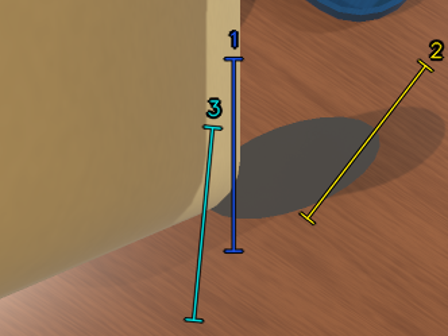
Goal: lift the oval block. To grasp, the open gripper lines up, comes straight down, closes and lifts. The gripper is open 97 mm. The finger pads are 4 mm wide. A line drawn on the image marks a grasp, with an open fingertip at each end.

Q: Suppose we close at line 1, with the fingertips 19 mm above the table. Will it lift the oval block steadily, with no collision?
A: Yes.
